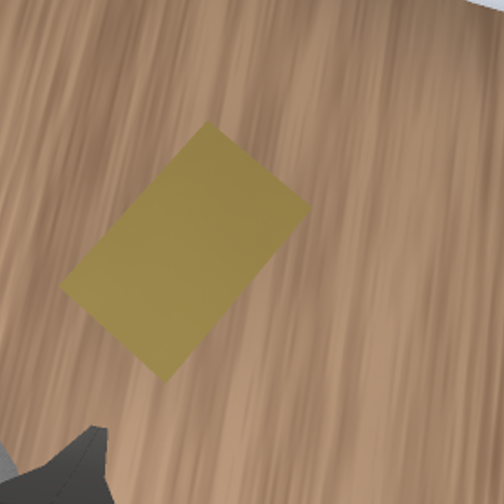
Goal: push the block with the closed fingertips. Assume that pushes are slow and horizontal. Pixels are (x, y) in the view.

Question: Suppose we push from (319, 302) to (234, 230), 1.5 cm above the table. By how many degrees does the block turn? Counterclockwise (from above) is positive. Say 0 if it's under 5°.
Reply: 19
